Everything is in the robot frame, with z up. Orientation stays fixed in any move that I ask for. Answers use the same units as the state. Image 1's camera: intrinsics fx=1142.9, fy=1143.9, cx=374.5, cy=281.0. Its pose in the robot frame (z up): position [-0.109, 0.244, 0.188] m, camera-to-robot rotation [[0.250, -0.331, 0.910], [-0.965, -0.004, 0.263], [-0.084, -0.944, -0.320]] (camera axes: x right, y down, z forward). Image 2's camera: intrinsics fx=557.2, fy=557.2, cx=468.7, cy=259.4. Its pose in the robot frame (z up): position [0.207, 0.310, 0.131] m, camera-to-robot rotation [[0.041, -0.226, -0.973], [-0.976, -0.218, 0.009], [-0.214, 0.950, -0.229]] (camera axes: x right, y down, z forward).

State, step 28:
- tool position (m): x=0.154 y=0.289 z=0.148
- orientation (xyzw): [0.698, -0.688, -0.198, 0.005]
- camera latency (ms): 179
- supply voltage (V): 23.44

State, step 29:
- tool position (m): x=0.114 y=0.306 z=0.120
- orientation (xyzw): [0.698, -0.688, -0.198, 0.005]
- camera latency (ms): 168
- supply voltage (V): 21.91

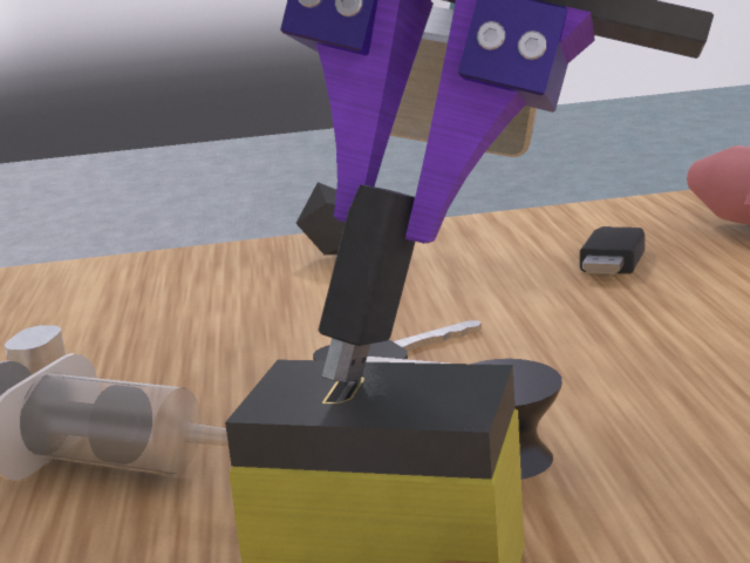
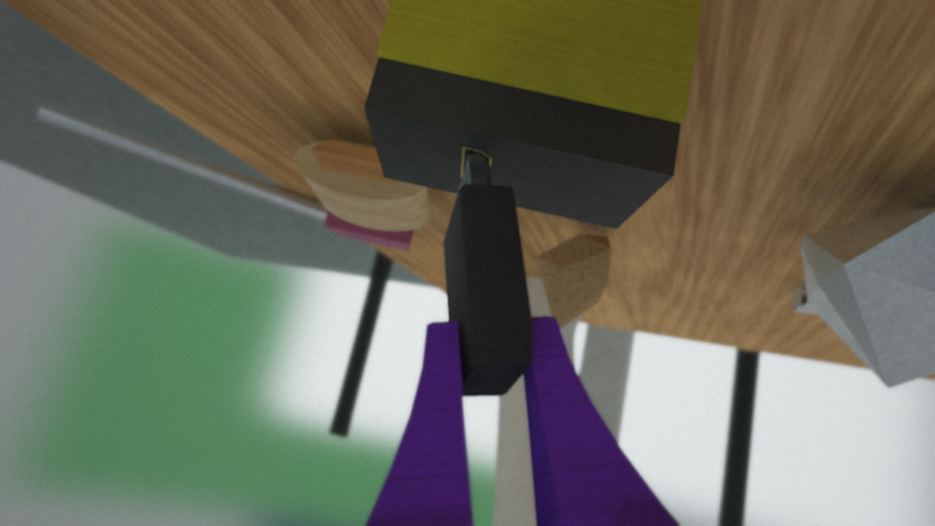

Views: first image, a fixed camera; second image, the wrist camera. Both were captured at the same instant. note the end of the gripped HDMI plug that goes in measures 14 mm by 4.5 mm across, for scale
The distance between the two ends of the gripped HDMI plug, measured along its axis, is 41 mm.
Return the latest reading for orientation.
[0.698, -0.688, -0.198, 0.005]
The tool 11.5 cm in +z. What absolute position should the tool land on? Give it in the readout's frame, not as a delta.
x=0.114 y=0.306 z=0.235
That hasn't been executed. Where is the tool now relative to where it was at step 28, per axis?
x=-0.040 y=0.017 z=-0.028
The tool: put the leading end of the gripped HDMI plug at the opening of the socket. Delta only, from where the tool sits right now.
x=0.000 y=0.000 z=-0.003
